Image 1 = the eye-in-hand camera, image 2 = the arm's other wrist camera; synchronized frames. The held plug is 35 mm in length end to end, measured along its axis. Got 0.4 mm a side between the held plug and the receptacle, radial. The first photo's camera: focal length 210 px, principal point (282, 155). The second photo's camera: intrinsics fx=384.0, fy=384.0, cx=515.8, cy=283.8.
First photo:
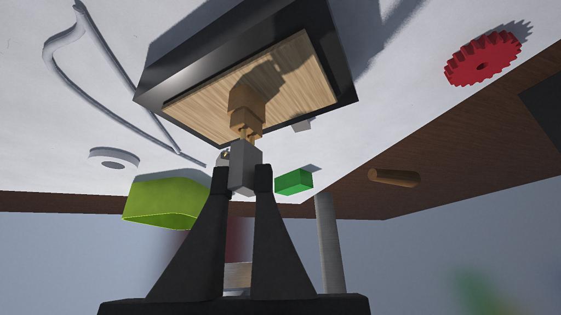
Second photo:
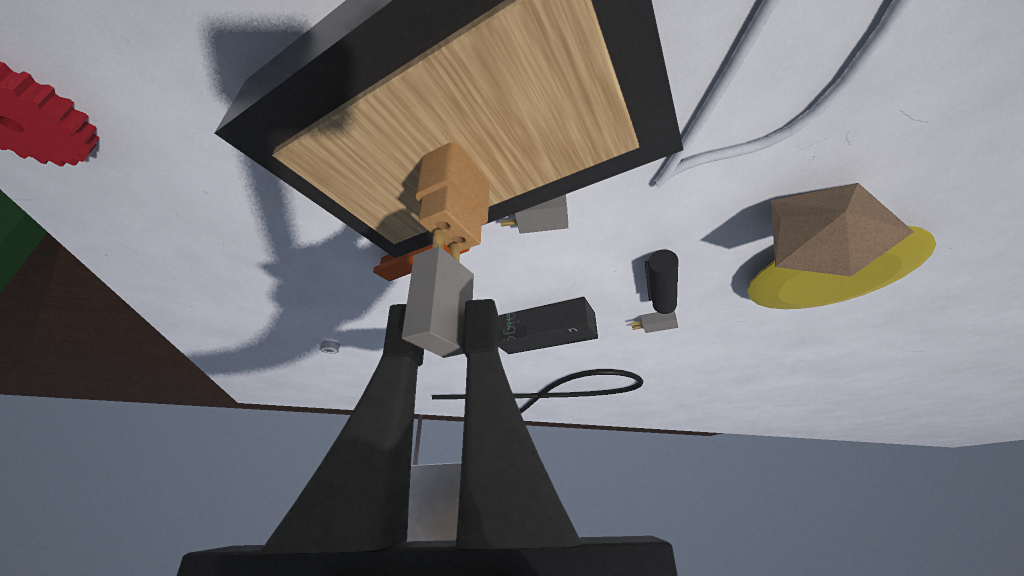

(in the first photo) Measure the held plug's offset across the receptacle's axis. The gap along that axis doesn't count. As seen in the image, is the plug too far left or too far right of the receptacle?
Too far right

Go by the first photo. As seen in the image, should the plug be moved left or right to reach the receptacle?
Left

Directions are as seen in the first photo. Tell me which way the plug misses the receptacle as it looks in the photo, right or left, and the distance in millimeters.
Right, 1 millimeter

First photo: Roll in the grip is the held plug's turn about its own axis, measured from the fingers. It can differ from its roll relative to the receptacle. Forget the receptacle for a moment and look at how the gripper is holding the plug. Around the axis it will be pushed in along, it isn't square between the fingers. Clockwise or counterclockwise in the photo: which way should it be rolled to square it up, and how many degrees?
clockwise, 24 degrees

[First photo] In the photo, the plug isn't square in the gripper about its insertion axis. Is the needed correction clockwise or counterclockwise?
Clockwise

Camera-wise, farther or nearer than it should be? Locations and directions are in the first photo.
Nearer

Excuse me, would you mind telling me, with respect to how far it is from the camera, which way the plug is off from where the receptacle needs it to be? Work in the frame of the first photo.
Too near the camera

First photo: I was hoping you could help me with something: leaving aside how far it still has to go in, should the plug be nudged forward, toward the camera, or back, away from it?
back
